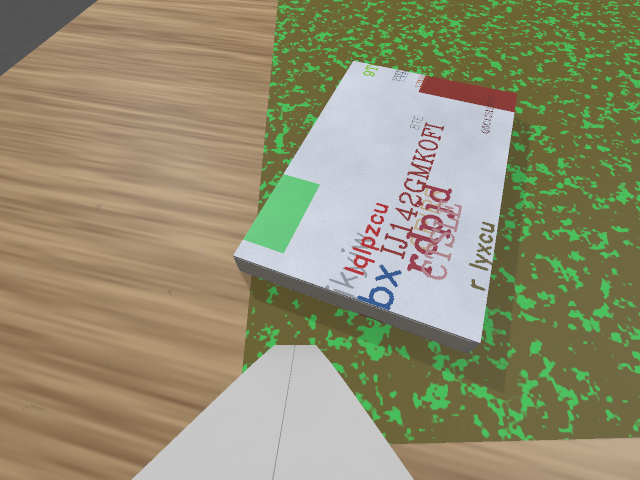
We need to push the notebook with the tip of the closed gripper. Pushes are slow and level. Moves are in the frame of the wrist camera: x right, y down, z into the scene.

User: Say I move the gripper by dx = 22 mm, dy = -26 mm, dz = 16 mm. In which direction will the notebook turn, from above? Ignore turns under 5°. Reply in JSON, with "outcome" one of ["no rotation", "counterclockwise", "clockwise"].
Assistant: {"outcome": "no rotation"}

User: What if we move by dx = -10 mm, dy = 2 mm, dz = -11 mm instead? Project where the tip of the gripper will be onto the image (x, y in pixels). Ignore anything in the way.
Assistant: (259, 371)

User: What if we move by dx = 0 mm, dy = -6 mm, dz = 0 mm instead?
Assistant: (295, 333)
